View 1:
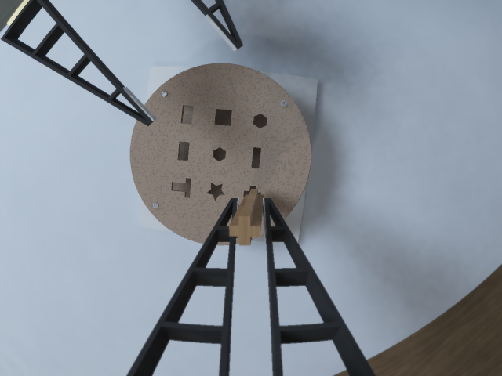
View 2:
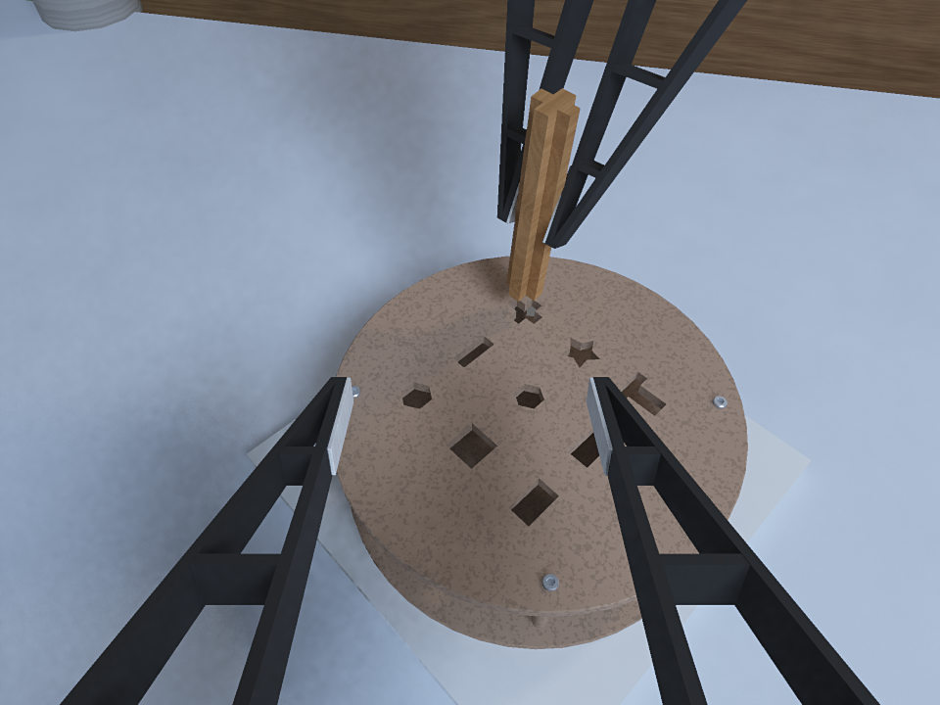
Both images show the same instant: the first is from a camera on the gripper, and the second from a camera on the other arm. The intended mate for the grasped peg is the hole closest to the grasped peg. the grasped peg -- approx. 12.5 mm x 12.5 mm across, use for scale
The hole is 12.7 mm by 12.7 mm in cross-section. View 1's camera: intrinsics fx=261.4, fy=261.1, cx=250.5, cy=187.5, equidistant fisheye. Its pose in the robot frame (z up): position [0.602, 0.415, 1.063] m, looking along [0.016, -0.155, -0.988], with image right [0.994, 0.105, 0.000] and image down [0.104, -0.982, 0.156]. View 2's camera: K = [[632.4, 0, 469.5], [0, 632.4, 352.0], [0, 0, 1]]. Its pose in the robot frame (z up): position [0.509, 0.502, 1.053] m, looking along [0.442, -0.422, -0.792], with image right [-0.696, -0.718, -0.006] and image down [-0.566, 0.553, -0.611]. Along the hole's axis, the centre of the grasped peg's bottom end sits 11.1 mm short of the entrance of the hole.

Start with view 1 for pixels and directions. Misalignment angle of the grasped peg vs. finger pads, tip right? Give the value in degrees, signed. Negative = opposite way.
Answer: 4
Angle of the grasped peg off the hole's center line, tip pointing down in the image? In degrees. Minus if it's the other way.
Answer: 1
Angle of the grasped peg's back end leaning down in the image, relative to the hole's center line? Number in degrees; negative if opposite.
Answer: -1
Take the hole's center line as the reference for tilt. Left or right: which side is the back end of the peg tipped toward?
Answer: Left
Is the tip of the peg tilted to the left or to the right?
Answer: The tip is tilted to the right.
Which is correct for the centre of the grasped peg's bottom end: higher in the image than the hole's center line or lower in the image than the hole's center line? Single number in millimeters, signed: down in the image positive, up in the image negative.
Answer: 0.1
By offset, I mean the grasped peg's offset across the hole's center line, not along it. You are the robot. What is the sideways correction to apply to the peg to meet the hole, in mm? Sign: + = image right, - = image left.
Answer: -1.5 mm
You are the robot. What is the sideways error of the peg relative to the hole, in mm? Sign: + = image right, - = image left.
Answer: +1.5 mm
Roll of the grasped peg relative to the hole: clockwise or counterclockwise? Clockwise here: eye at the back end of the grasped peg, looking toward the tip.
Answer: counterclockwise
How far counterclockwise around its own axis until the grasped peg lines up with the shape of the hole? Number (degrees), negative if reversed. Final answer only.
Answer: -6
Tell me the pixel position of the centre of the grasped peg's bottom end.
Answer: (254,197)
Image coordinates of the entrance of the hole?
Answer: (252,194)
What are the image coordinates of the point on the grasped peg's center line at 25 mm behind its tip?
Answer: (252,205)
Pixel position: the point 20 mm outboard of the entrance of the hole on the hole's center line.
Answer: (252,200)
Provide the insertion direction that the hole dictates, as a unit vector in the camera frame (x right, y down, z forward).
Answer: [0.00, -0.16, 0.99]
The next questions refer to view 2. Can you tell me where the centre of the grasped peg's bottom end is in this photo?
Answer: (524,288)
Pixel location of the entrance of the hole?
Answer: (525,311)
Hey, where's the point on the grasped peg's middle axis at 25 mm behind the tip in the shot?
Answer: (532,237)
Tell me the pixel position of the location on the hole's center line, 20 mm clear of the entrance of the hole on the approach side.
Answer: (529,272)
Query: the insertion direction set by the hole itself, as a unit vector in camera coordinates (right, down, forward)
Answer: [0.01, 0.61, 0.79]
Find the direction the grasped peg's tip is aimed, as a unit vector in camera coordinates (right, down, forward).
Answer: [-0.04, 0.57, 0.82]
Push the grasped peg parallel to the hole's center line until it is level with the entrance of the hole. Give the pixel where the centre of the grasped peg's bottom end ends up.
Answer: (522,309)
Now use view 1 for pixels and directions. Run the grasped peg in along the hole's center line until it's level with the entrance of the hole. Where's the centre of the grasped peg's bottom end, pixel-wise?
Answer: (254,195)
